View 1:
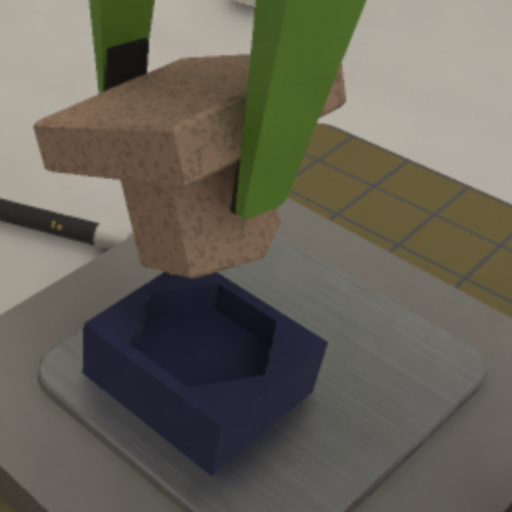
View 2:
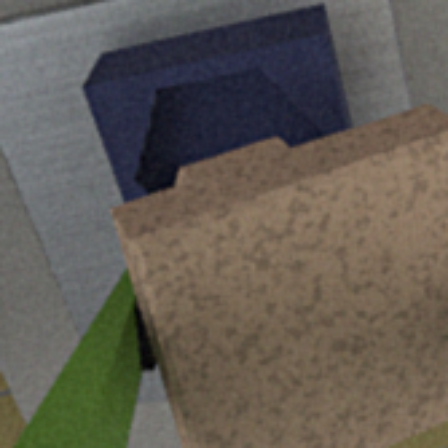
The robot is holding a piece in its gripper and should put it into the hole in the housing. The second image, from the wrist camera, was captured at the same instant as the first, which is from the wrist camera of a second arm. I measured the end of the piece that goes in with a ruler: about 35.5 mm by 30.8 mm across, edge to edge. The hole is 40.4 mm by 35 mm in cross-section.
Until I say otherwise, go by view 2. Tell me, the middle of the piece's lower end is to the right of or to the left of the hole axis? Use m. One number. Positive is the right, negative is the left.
0.005

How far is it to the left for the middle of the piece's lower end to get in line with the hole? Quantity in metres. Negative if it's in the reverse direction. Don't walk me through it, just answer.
0.005

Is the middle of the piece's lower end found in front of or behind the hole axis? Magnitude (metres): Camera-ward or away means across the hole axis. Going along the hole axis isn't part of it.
behind, 0.001 m

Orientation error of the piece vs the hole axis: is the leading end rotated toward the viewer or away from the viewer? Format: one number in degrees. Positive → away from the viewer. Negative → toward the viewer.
9

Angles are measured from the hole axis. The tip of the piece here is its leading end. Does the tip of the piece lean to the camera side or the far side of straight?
It leans to the far side, by 9°.

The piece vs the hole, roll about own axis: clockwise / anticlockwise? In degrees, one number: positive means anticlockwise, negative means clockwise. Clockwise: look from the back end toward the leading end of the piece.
-3

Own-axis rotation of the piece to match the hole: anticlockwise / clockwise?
anticlockwise

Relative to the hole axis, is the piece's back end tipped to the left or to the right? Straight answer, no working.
right

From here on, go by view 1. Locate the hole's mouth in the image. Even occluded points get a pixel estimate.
(204, 332)

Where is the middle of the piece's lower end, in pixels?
(211, 249)

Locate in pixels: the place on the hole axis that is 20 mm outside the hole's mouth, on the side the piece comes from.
(213, 274)

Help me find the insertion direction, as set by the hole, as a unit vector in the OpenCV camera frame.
[0.01, 0.71, 0.71]

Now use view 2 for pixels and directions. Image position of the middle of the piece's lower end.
(244, 227)

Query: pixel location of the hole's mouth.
(231, 160)

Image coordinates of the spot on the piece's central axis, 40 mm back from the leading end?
(336, 332)

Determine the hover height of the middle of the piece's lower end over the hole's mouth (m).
0.024 m

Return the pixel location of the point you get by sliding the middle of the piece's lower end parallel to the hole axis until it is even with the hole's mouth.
(253, 168)

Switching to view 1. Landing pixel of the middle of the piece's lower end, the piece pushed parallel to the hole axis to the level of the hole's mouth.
(200, 320)
